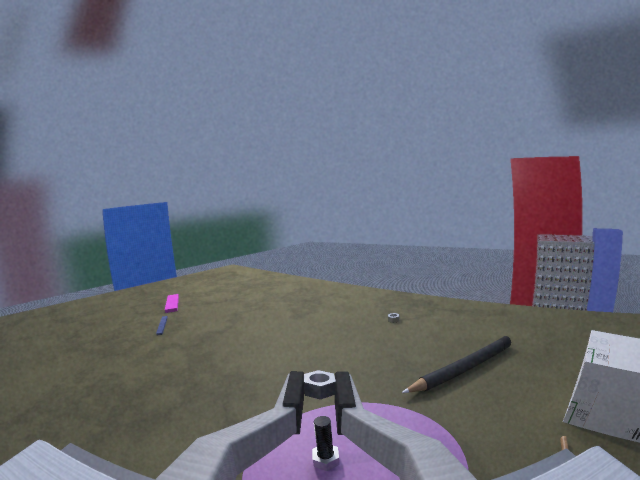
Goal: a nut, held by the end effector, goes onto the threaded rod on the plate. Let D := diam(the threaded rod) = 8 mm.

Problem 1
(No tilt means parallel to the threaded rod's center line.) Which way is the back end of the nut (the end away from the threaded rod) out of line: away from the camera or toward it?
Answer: Away from the camera
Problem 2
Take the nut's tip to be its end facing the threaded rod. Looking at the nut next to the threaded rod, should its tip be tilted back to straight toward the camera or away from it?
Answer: Its tip should be tilted back away from the camera.
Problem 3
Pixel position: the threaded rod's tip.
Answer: [322, 420]
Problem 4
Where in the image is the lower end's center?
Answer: [319, 391]
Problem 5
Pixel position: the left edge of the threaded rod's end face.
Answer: [313, 421]
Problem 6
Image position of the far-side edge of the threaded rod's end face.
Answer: [321, 415]
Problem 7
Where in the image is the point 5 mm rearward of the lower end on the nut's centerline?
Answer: [319, 381]
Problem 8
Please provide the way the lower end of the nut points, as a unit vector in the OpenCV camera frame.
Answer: [-0.01, 1.00, 0.00]
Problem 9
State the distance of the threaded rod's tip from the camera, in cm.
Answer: 13.6 cm
